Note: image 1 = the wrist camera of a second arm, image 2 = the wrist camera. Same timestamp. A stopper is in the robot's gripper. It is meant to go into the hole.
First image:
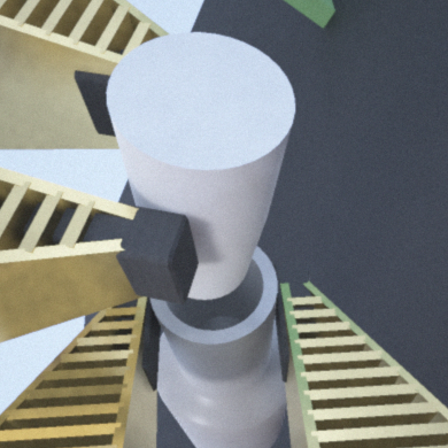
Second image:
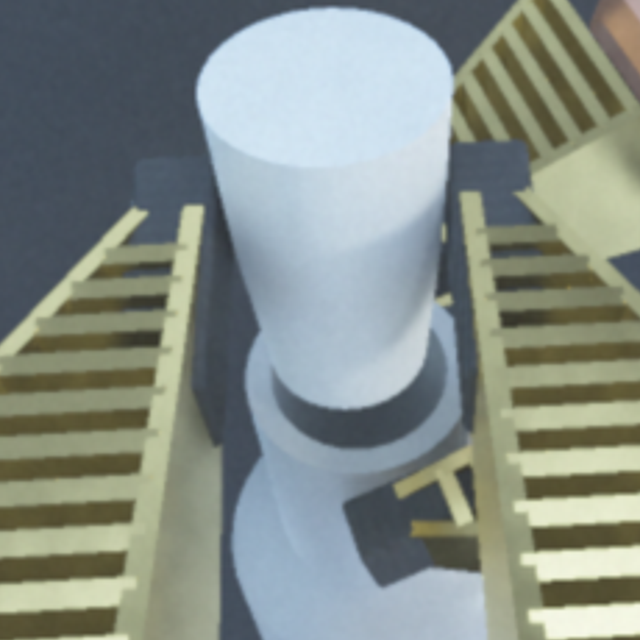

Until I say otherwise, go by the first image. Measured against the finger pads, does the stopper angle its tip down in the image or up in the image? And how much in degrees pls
up, 1°
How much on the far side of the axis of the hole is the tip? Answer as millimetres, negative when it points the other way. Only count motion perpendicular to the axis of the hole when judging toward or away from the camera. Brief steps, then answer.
The first image: tip at (203, 259), hole at (213, 284)
The second image: tip at (348, 344), hole at (359, 369)
Let g be the gap along the axis, d the offset away from the first image's camera, and s the offset to the right in the first image
s ≈ -1.2 mm
In the first image it looks 6.1 mm out along the axis: 0.51 g + 0.86 d + 0.01 s = 6.1
In the second image it looks 3.5 mm out along the axis: 0.52 g - 0.29 d + 0.8 s = 3.5
Solving: g = 9.4 mm, d = 1.5 mm
=> 1.5
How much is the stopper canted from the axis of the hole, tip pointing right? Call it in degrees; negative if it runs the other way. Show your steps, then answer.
Tip at (203, 259)
30 mm back along its center line: (203, 165)
If it were straight, that would be at (186, 160)
The difference has a component of 16.2 px right
At about 5.98 px/mm, that's 16.2 / 5.98 = 2.7 mm
Its back end leans asin(2.7 / 30) = 5° that way, so its tip points left
=> -5
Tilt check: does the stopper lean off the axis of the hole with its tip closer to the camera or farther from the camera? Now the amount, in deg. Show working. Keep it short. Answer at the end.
If it were straight, the stopper would be seen about 34° from end-on
It's seen about 31° from end-on
Its back end leans 34 - 31 = 3° closer to the camera, so its tip points farther from the camera
=> farther, 3°
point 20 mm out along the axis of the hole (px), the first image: (205, 236)
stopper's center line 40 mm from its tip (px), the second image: (327, 107)
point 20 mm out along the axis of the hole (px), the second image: (350, 287)
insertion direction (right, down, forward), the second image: [0.01, 0.59, 0.81]
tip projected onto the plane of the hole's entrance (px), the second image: (353, 381)
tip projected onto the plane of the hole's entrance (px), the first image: (207, 280)
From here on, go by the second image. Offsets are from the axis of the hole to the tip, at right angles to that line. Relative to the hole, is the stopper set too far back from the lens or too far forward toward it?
Too far forward toward the lens, 1.7 mm.
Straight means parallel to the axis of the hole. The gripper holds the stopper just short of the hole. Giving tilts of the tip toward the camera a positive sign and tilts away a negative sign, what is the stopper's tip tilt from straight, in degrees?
+6°
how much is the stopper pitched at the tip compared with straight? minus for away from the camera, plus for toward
+6°
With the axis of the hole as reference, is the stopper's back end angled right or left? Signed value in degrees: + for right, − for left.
1
